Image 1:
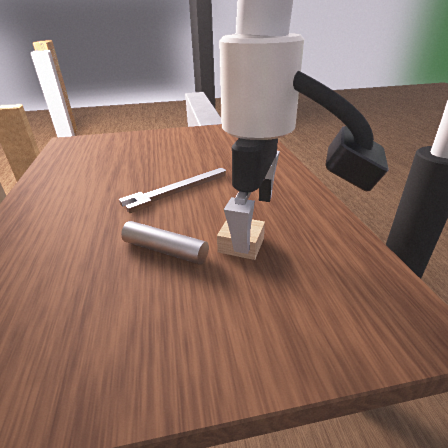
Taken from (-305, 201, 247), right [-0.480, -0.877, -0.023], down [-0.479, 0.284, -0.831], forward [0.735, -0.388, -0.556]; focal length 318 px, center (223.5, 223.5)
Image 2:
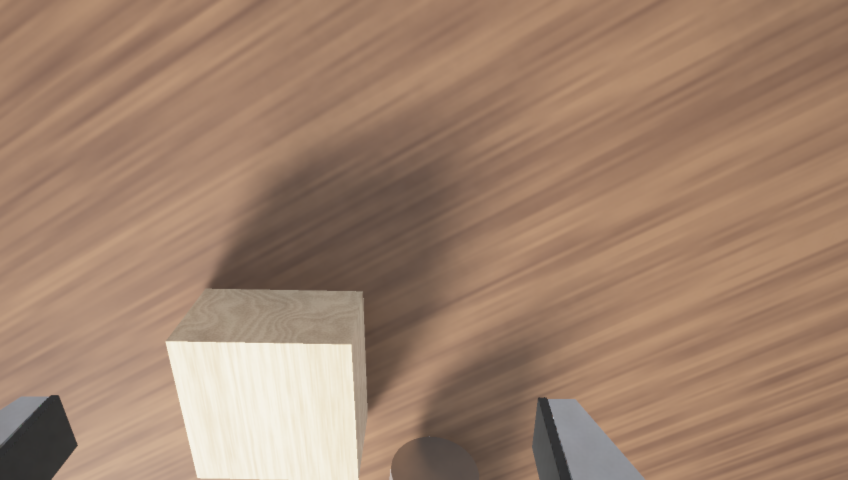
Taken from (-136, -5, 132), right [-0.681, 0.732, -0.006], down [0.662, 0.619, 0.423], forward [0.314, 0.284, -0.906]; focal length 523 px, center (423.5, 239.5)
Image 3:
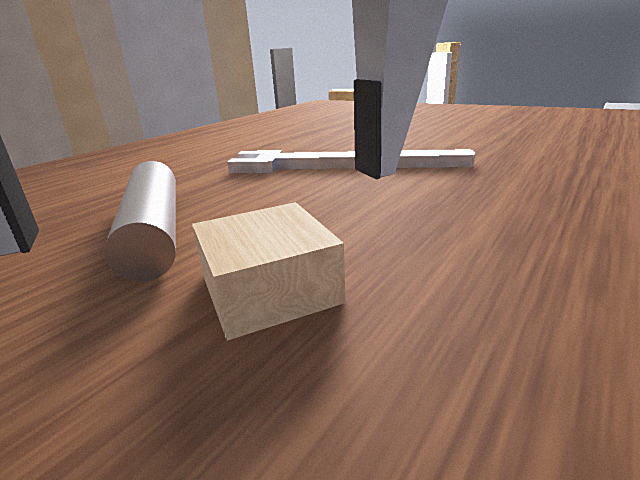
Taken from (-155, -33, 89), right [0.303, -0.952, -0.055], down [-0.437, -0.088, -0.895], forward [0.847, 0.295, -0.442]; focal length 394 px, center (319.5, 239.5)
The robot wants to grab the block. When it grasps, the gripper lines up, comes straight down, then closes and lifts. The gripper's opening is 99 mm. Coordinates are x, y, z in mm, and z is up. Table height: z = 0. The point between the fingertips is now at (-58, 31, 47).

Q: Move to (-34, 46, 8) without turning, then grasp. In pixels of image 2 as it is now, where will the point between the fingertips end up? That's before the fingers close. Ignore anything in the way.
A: (320, 394)

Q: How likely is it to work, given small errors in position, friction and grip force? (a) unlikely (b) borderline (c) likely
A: c

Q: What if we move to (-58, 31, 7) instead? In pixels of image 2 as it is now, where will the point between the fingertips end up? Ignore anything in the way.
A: (332, 315)

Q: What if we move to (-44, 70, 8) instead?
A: (402, 417)
